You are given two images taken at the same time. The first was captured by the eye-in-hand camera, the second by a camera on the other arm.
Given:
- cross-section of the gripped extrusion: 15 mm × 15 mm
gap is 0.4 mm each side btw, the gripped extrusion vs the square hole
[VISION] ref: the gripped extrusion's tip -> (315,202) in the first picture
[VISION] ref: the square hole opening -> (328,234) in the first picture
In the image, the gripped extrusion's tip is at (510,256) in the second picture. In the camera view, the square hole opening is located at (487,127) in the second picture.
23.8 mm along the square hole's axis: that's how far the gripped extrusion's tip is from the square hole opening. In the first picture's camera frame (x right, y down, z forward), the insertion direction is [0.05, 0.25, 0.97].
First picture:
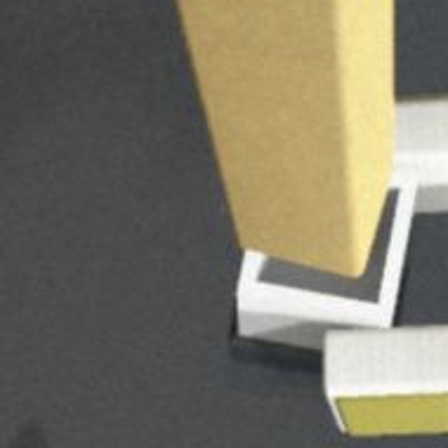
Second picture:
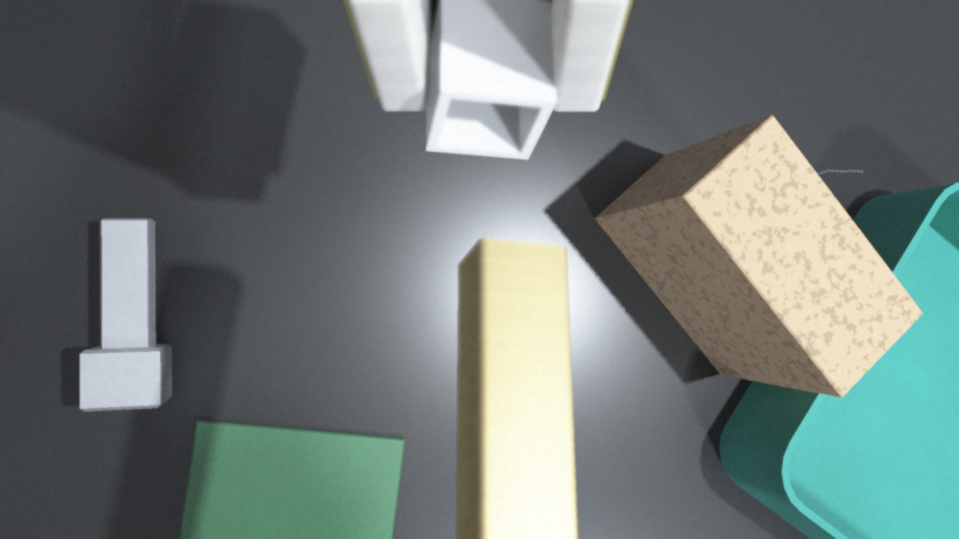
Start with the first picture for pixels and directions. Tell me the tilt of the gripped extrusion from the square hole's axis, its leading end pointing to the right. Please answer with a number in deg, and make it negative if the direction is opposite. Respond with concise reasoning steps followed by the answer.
Leading end at (315,202)
50 mm back along its center line: (292,26)
If it were straight, that would be at (329,31)
The difference has a component of 36.6 px to the left
At about 11.03 px/mm, that's 36.6 / 11.03 = 3.3 mm
Its rear end leans asin(3.3 / 50) = 4° that way, so its leading end points to the right
Final answer: 4
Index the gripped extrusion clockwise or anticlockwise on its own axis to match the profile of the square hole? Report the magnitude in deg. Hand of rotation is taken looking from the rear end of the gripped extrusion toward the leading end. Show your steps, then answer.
Across its leading end, its midline runs from (252,186) to (378,218)
Matched to the square hole, that would run from (251,192) to (379,213)
So it's rolled about 5° clockwise
Final answer: 5 degrees anticlockwise
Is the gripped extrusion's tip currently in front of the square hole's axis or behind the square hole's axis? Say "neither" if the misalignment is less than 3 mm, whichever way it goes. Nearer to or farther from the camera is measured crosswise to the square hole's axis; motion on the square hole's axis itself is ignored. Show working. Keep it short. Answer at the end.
The first picture: leading end at (315,202), square hole at (328,234)
The second picture: leading end at (510,256), square hole at (487,127)
Let g be the gap along the axis, d the offset away from the first picture's camera, and s the offset to the right in the first picture
s ≈ -1.9 mm
In the first picture it looks 3.5 mm out along the axis: 0.3 g + 0.95 d + 0.01 s = 3.5
In the second picture it looks 21.5 mm out along the axis: 0.85 g - 0.06 d - 0.52 s = 21.5
Solving: g = 23.9 mm, d = -3.8 mm
Final answer: In front
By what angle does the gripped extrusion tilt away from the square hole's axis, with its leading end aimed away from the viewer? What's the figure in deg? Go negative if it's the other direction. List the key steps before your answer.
If it were straight, the gripped extrusion would be seen about 18° from end-on
It's seen about 19° from end-on
Its rear end leans 19 - 18 = 1° away from the viewer, so its leading end points toward the viewer
Final answer: -1
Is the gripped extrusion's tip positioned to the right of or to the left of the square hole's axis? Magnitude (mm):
1.9 mm left
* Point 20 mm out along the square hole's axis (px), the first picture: (333,183)
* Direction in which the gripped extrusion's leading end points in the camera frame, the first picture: [0.11, 0.26, 0.96]
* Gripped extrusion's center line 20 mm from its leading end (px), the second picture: (512,374)
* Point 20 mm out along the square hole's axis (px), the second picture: (489,230)
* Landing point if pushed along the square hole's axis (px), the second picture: (507,134)
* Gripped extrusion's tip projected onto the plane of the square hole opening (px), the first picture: (310,261)
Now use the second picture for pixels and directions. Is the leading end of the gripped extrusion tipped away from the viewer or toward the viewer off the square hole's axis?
Toward
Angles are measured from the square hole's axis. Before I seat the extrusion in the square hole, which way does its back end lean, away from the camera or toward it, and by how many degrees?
Away from the camera, by 4 degrees.
